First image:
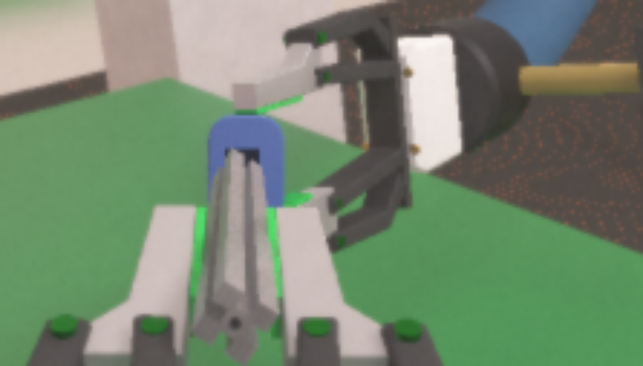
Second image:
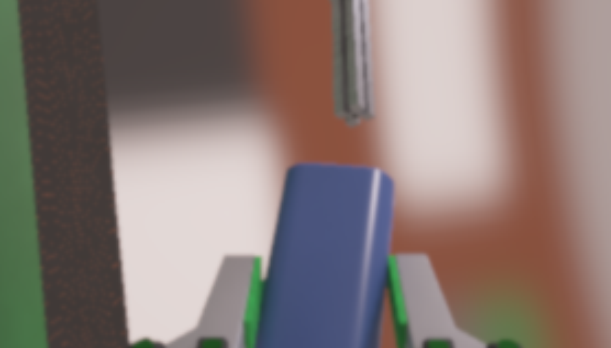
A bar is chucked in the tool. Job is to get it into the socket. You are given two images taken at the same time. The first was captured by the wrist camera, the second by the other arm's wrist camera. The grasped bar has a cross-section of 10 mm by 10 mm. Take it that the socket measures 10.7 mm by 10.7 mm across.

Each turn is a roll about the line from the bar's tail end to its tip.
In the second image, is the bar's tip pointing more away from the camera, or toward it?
Toward

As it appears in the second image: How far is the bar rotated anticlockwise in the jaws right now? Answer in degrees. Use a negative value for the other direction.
32
